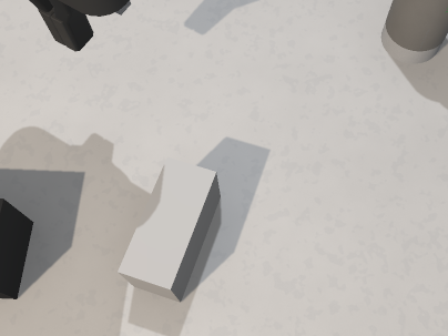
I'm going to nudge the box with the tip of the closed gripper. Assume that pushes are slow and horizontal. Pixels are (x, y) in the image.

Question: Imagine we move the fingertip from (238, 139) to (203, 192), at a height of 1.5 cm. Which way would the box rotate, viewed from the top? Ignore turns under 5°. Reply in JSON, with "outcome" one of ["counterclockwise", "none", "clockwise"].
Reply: {"outcome": "none"}

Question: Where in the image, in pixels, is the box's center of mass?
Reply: (174, 230)

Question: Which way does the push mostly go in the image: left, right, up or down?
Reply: down
